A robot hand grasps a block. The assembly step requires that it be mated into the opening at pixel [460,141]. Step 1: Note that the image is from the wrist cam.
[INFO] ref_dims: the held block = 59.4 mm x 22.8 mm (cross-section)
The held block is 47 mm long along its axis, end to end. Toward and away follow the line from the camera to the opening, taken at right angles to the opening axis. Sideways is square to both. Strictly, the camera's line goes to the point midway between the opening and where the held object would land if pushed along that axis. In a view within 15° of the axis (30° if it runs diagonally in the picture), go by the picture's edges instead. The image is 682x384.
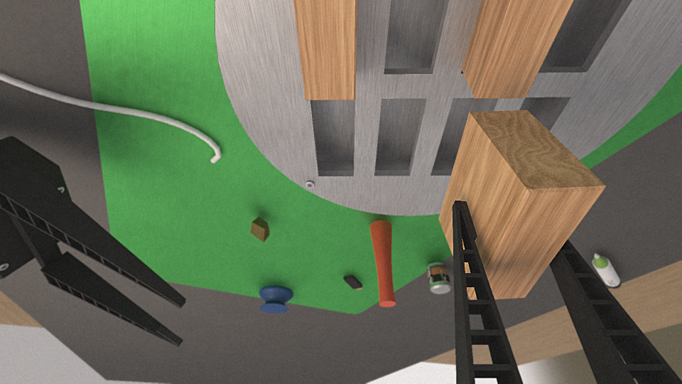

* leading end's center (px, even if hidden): (476, 170)
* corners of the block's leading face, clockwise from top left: (470, 112), (523, 111), (480, 214), (440, 216)
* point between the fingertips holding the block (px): (494, 203)
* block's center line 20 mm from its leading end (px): (494, 201)
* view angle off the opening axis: 45°
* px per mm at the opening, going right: 1.8
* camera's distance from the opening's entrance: 20.8 cm
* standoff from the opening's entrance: 49.0 mm
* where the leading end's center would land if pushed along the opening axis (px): (452, 106)
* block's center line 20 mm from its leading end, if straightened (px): (488, 206)
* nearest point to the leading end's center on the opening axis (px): (482, 205)
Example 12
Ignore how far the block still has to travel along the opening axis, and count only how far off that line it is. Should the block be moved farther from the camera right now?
Yes
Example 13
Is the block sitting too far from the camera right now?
No
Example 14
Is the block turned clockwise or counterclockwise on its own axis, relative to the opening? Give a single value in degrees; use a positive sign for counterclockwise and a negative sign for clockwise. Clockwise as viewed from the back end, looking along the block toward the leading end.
-1
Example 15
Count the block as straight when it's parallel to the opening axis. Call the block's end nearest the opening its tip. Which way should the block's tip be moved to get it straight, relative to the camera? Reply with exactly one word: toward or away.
toward
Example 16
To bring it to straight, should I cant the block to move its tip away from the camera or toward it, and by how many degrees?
Tip toward the camera, 6°
